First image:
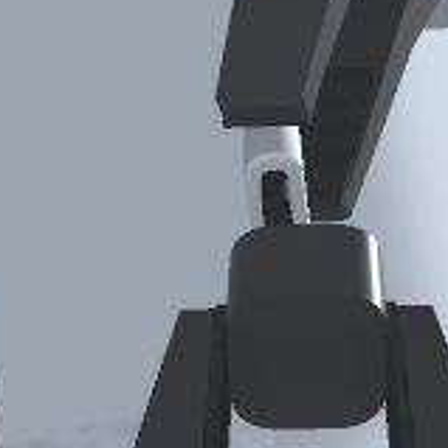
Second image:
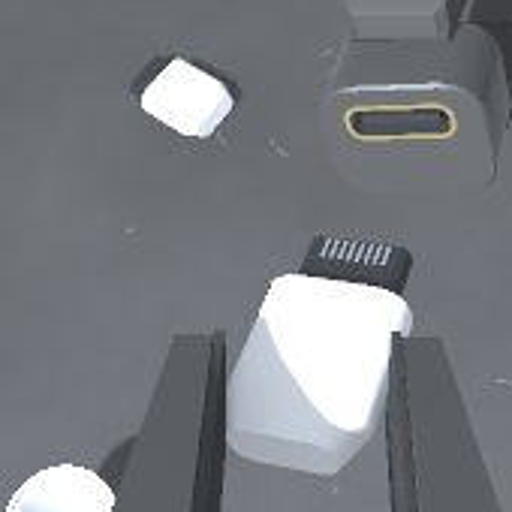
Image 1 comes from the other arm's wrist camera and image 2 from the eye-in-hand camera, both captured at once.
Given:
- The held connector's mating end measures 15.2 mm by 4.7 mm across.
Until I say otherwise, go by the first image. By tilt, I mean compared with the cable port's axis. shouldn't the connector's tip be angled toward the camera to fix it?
no
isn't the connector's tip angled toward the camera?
yes
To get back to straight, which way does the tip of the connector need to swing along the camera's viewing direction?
Away from the camera
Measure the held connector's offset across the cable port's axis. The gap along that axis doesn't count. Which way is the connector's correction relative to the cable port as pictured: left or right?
Right
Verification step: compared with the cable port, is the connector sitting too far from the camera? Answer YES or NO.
YES
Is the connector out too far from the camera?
Yes
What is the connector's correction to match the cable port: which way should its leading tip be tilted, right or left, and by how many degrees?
Left, 3 degrees
